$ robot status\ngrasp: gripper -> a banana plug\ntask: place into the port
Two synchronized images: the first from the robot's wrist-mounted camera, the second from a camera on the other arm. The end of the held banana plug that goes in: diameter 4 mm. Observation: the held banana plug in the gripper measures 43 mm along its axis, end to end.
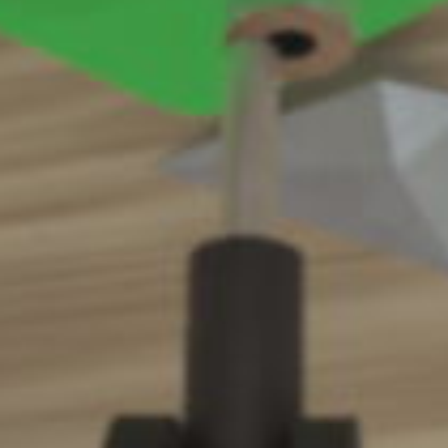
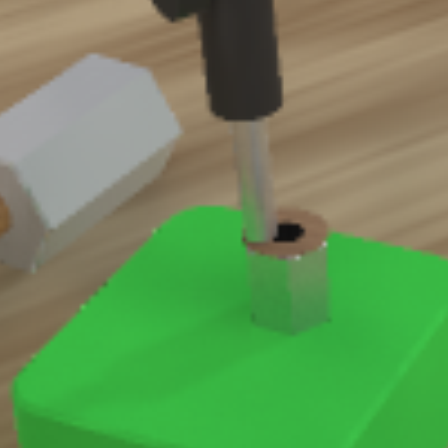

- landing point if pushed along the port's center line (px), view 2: [261, 238]

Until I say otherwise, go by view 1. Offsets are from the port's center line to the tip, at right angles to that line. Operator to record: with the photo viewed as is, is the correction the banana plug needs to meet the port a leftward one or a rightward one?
Rightward

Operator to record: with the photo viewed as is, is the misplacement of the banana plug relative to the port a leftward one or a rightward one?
Leftward

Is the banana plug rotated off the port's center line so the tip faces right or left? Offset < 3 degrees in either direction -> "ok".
ok
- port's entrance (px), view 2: [285, 232]
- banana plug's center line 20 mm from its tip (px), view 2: [244, 87]
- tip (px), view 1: [251, 47]
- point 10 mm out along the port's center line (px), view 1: [292, 158]
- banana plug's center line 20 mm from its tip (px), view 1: [245, 286]
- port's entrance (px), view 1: [289, 44]
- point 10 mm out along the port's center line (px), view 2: [280, 159]
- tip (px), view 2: [261, 237]
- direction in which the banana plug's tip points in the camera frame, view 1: [-0.04, -0.92, 0.40]
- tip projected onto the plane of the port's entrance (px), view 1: [251, 45]
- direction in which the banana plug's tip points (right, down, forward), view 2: [0.08, 0.83, 0.55]
